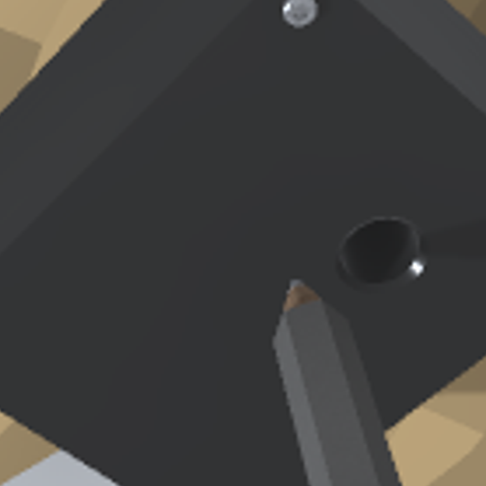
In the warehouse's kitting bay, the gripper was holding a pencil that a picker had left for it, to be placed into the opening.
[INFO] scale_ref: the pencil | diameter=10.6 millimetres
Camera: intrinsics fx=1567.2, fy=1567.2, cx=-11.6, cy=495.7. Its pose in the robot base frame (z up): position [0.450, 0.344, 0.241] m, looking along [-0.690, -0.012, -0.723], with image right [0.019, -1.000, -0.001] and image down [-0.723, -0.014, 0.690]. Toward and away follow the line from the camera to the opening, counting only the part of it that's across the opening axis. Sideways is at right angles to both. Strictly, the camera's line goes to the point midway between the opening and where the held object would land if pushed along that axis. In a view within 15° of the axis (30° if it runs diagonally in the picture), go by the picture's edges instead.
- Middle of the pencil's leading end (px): (295, 282)
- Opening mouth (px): (381, 256)
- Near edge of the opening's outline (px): (374, 225)
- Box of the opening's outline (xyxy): [342, 223, 421, 287]
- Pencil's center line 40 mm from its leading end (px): (344, 448)
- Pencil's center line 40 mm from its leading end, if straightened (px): (340, 467)
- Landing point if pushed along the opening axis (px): (290, 257)
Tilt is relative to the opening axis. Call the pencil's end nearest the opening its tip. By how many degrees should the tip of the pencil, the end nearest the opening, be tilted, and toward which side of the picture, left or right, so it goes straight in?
2° to the right
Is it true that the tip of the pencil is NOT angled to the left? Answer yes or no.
no
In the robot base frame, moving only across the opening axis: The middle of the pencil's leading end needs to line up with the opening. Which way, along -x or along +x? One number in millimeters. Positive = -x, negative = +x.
0
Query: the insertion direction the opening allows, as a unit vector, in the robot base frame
[0.00, 0.00, -1.00]
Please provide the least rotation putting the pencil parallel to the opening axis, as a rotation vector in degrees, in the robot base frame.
[0, -4, 0]
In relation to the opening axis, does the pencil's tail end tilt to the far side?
No
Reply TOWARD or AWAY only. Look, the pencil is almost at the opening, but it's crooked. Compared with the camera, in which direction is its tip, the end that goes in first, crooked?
AWAY
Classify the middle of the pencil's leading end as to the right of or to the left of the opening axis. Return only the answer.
Left
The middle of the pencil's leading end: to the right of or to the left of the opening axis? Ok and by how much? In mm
Left, 13 mm
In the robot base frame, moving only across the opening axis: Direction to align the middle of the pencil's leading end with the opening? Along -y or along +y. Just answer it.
-y
